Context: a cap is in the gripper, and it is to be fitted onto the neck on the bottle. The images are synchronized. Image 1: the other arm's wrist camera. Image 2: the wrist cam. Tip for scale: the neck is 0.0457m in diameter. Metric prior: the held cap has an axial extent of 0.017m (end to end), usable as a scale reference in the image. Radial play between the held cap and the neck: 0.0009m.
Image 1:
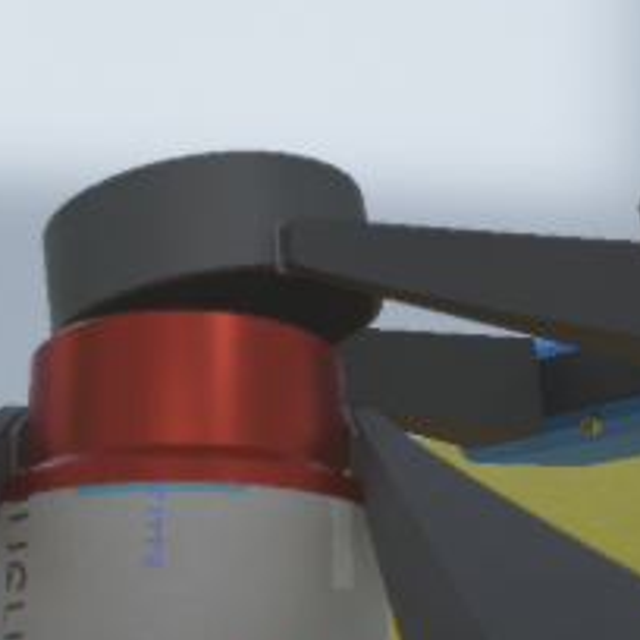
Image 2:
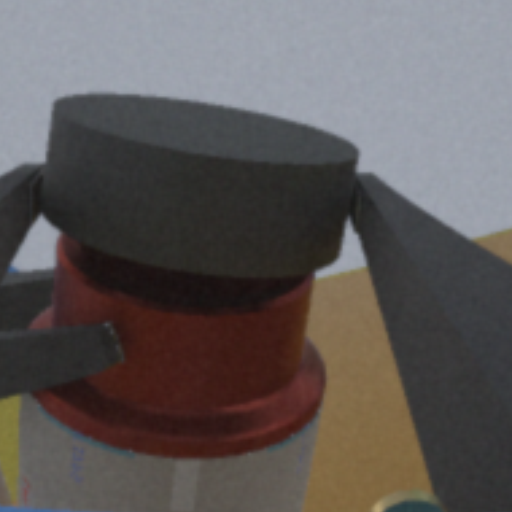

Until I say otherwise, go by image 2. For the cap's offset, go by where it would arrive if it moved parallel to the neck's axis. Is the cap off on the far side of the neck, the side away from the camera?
No
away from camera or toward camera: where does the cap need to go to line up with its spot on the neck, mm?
away from camera, 6.0 mm
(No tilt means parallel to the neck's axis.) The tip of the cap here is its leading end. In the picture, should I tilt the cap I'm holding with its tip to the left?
No
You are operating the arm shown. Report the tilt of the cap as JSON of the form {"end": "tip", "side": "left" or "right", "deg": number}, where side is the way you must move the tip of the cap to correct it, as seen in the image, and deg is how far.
{"end": "tip", "side": "right", "deg": 3}
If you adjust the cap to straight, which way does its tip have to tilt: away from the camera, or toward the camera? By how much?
Away from the camera, 8 degrees
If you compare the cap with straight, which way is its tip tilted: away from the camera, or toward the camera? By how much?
Toward the camera, 8 degrees
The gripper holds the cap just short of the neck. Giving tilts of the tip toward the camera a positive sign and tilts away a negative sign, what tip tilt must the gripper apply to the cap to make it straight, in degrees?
-8°
